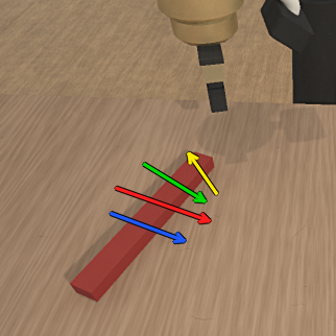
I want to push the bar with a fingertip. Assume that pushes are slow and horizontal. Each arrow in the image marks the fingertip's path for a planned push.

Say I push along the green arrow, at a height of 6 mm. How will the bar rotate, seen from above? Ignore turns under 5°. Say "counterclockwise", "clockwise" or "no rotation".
clockwise
